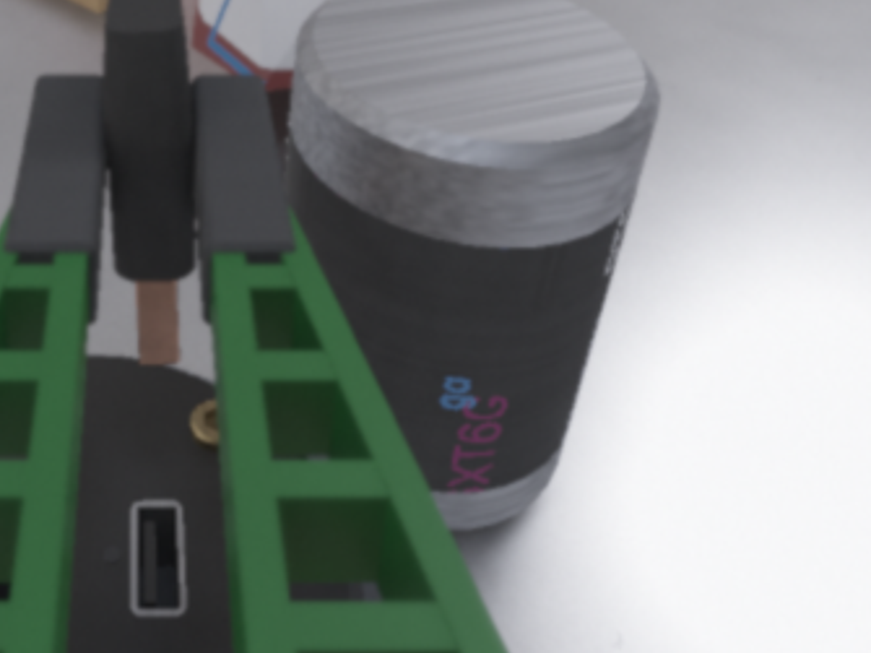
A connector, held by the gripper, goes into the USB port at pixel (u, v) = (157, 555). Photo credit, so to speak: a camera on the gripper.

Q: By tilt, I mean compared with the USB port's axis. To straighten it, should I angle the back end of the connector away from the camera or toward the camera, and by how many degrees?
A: Toward the camera, 10 degrees
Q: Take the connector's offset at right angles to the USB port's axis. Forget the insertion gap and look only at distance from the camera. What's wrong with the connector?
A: Too far from the camera.
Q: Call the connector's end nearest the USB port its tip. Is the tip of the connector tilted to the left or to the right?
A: The tip is tilted to the right.
